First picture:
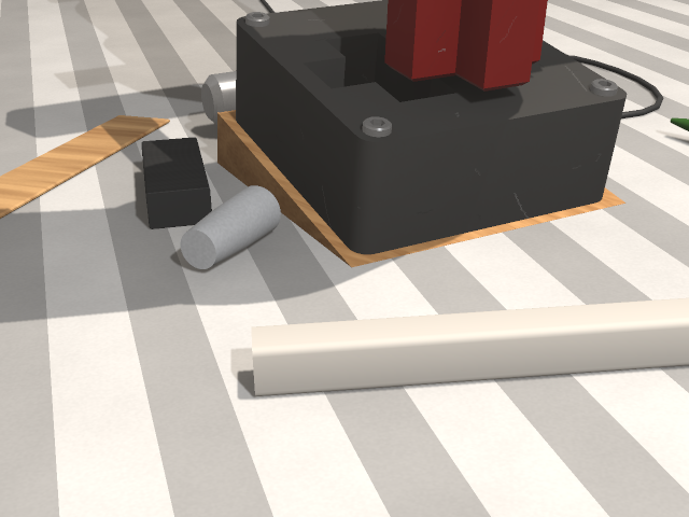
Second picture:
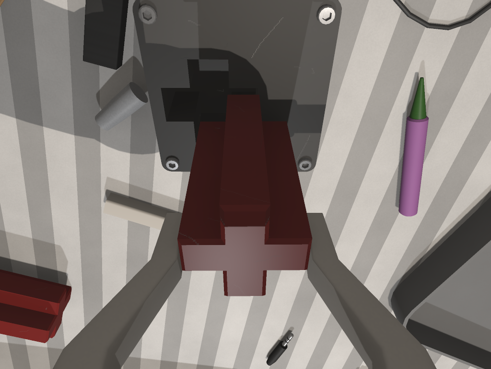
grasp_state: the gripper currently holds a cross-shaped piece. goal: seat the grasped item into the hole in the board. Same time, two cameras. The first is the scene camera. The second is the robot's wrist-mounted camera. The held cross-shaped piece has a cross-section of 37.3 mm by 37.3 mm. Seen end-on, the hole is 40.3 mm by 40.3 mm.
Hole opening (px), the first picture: (388, 65)
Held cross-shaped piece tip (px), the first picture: (462, 66)
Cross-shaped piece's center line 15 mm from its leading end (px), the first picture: (468, 6)
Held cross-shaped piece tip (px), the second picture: (243, 133)
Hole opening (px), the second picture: (210, 105)
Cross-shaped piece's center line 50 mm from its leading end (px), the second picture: (244, 206)
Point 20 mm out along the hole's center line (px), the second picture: (207, 131)
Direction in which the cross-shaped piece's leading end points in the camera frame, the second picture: [-0.01, -0.60, 0.80]
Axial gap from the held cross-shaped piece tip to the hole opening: 2.9 mm
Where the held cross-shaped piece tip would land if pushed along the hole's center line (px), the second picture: (243, 129)
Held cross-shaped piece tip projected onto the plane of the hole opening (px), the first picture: (461, 76)
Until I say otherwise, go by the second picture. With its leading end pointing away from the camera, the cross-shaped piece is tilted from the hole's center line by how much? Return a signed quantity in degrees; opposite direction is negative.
5
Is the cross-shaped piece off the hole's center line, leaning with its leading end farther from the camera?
Yes
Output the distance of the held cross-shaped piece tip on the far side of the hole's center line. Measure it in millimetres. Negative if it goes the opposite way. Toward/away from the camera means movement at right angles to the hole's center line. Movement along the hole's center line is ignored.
11.0
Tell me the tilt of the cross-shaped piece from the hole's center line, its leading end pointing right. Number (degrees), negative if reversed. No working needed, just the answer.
0
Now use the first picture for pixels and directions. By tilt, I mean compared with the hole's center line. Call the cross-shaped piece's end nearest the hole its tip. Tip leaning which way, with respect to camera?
Toward the camera.
